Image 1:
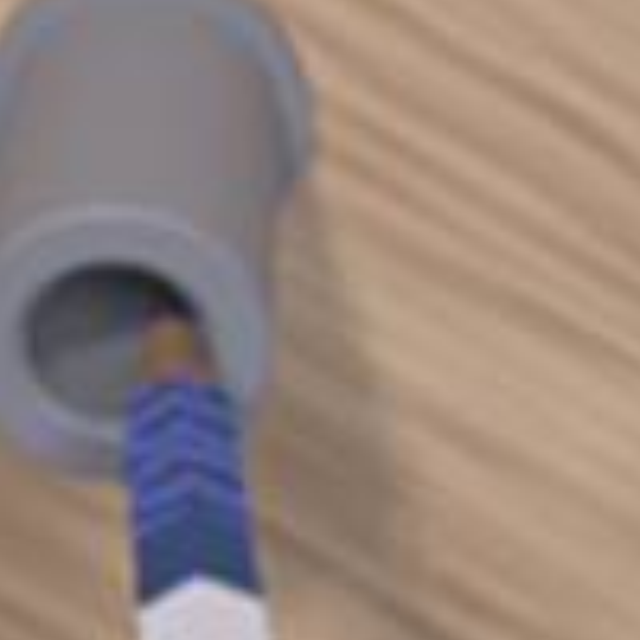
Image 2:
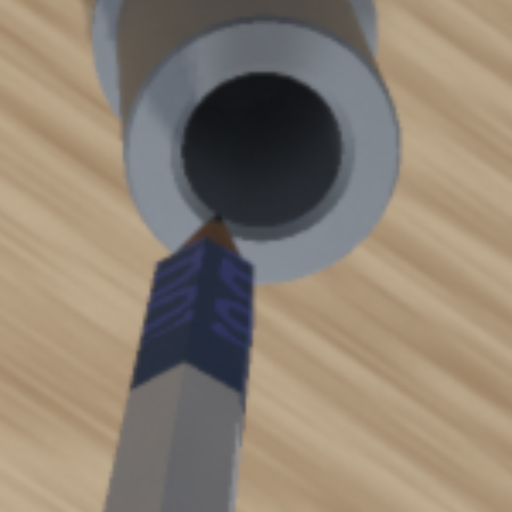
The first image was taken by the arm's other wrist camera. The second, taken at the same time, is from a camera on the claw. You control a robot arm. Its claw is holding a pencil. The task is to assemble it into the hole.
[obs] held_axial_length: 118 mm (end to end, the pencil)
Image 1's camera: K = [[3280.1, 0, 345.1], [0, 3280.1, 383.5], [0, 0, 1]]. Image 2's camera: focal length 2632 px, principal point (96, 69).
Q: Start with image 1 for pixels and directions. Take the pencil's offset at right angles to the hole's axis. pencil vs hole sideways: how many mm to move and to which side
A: 2.8 mm, left
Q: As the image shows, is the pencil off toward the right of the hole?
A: Yes
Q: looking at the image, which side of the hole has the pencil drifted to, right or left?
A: right
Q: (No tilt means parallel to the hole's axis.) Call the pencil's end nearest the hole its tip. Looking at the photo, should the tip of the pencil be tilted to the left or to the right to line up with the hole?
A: To the right.
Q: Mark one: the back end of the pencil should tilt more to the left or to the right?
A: left
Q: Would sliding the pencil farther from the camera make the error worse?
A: No
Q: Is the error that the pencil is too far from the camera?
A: No
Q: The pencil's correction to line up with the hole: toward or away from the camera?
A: Away
